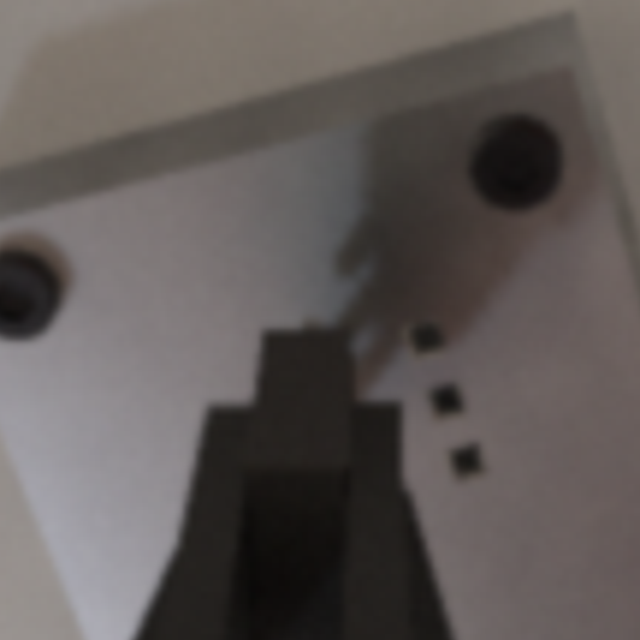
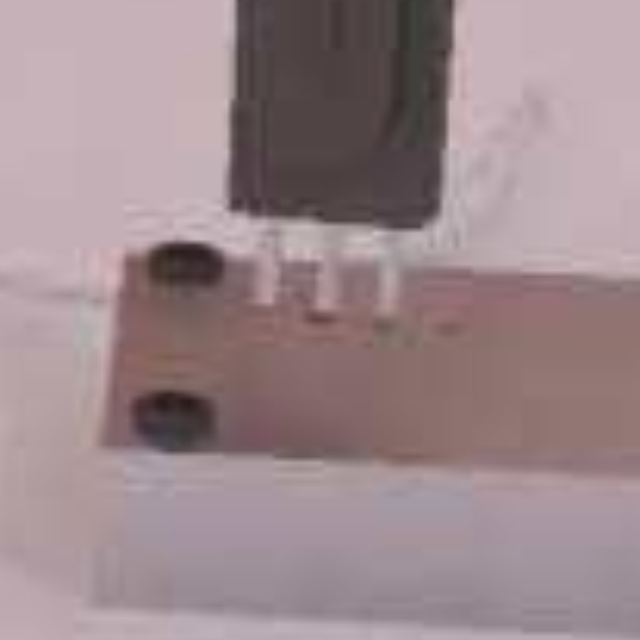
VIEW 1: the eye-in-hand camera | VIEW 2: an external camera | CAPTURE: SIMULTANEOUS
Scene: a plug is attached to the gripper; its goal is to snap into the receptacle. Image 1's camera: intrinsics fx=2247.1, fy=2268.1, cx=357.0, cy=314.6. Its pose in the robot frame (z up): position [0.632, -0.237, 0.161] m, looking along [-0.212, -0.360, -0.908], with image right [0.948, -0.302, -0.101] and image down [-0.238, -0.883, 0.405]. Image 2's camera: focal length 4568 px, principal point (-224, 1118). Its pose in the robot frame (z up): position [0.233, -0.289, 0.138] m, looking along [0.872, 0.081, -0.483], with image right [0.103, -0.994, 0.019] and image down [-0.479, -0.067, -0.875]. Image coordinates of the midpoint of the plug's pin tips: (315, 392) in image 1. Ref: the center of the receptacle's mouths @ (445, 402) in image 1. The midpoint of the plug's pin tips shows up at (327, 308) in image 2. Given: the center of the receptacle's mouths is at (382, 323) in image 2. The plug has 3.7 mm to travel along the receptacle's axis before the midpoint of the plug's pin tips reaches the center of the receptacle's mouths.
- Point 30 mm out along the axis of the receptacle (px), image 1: (413, 621)
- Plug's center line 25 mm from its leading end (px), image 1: (302, 556)
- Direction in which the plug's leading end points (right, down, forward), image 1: [0.01, -0.36, 0.93]
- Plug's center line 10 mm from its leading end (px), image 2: (335, 185)
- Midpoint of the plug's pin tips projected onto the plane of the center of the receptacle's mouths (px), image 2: (324, 352)
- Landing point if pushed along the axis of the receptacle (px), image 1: (321, 370)

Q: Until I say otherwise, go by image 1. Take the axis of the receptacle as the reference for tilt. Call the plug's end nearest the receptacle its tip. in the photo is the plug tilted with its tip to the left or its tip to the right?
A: left

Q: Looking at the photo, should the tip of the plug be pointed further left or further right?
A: It should be pointed further right.

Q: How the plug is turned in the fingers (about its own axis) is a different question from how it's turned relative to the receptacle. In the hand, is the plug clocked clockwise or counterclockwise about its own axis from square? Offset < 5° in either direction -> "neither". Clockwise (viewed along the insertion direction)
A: neither

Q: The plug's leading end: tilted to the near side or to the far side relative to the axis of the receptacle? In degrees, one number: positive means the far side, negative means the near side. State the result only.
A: 4

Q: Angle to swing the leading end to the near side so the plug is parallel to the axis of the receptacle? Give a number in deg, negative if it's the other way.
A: 4

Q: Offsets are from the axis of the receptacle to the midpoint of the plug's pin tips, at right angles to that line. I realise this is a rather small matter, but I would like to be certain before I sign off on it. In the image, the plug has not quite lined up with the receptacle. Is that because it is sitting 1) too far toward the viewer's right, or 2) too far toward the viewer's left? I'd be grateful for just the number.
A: 2

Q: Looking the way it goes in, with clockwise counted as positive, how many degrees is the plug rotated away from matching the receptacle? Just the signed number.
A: +16

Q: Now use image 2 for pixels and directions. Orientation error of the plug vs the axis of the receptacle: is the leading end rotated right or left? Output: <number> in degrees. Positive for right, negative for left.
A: 1

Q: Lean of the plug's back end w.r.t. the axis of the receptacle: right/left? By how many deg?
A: Left, 1°
